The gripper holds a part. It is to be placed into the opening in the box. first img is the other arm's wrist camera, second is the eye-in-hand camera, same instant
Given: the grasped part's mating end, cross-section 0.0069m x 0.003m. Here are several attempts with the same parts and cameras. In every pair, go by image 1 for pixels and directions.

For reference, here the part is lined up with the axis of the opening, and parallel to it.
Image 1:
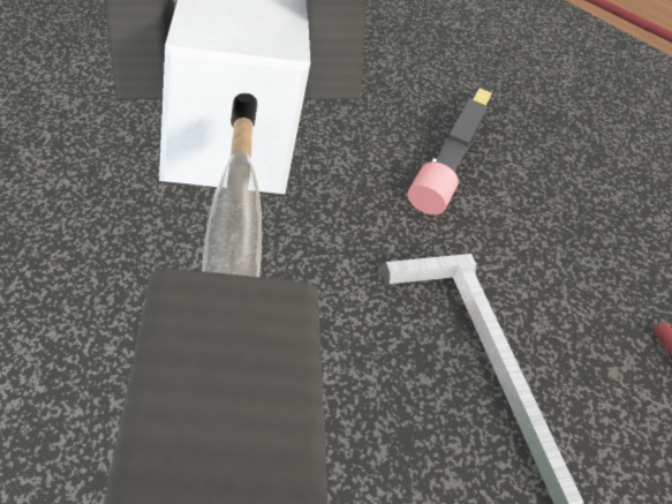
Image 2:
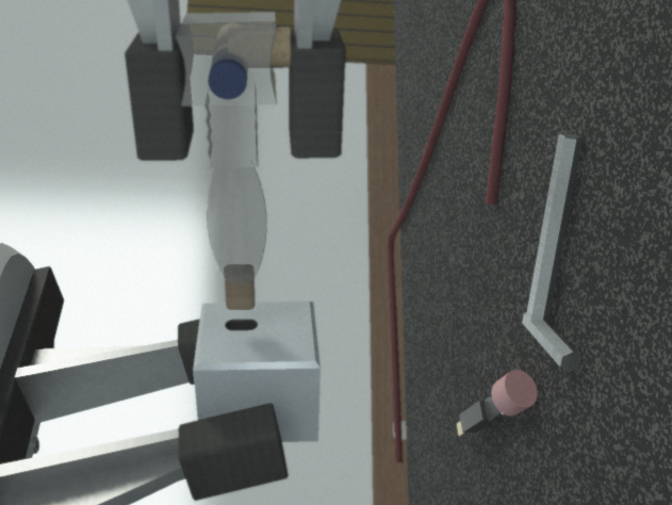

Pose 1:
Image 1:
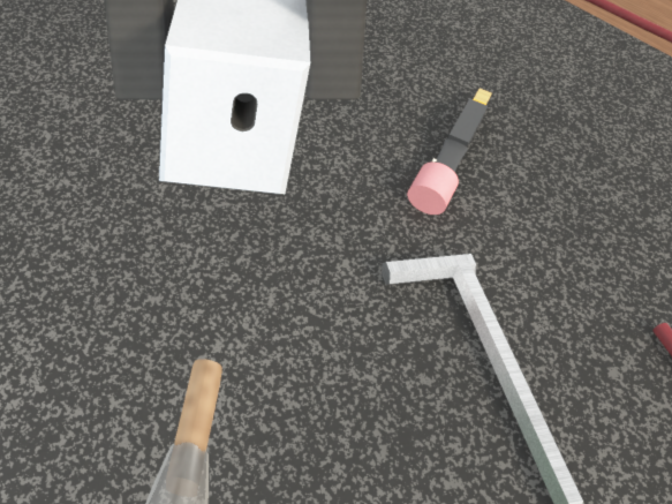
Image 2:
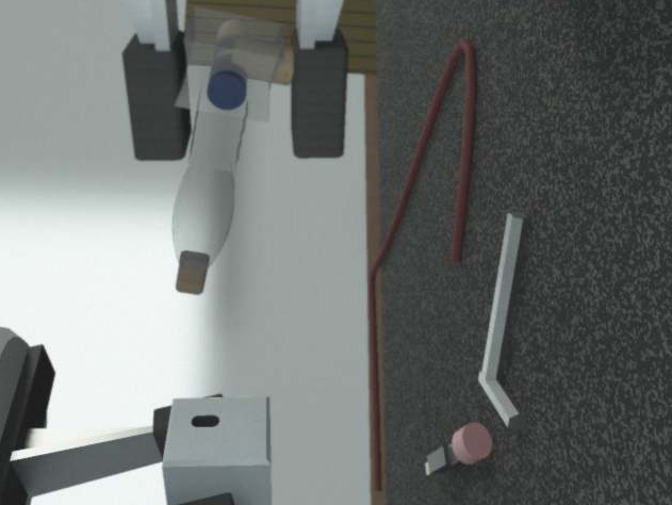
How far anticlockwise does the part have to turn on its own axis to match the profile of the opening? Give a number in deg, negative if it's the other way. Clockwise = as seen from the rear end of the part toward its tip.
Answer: 0
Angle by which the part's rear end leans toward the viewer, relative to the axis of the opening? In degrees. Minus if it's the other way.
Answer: -12
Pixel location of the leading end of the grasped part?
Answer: [207, 371]

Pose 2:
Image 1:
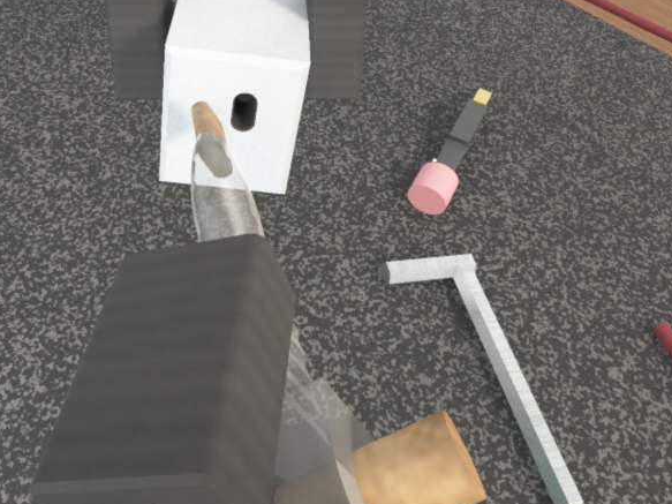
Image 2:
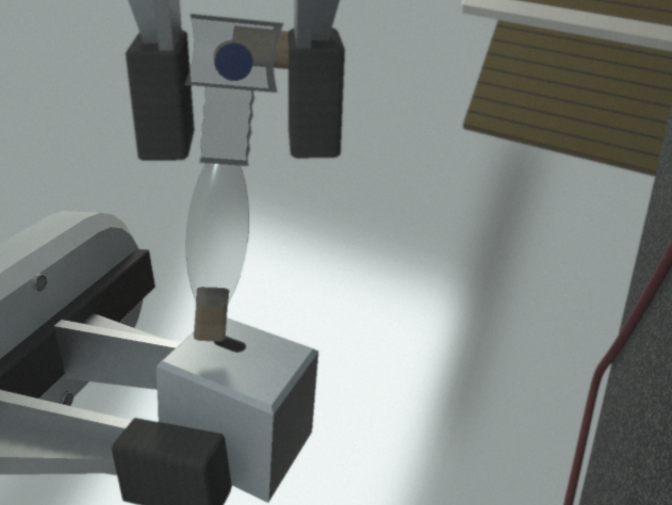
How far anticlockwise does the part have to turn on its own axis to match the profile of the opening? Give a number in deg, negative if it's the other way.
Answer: -33
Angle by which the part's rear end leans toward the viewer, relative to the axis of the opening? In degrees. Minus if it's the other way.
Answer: 3
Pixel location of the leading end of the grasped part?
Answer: [206, 117]

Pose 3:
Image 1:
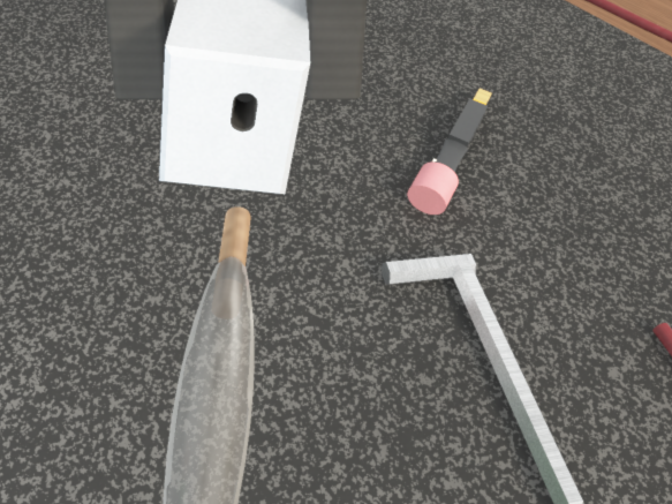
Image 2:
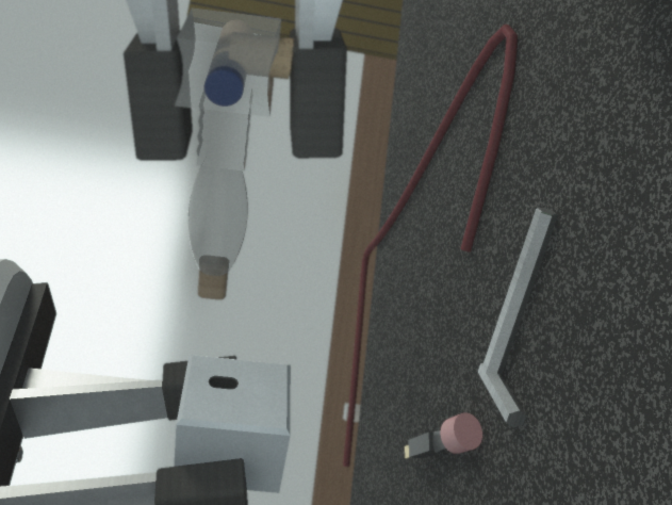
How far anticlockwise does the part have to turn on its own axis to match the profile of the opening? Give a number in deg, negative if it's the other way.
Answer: 1
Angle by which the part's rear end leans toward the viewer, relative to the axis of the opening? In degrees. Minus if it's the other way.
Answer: 0
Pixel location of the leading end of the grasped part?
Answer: [236, 226]

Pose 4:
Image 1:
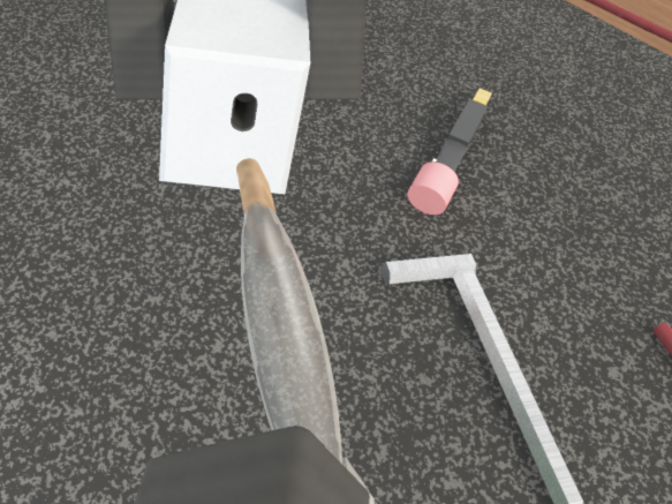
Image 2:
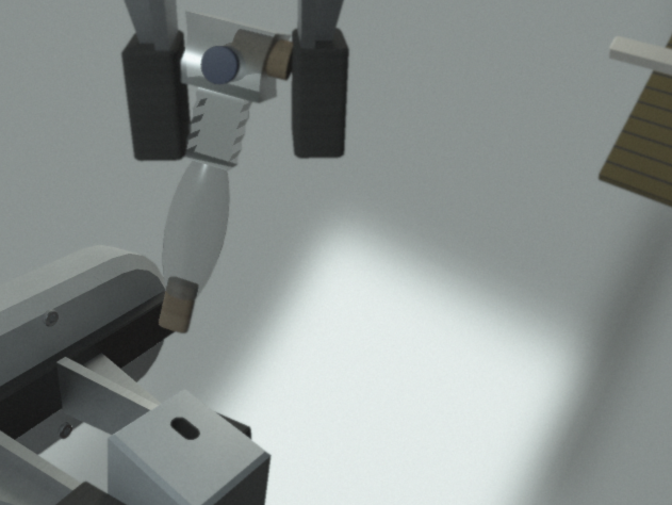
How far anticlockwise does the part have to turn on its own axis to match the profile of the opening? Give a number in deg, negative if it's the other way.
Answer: -27
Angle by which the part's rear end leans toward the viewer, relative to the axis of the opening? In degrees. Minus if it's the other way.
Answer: -2
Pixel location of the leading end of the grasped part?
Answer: [252, 175]
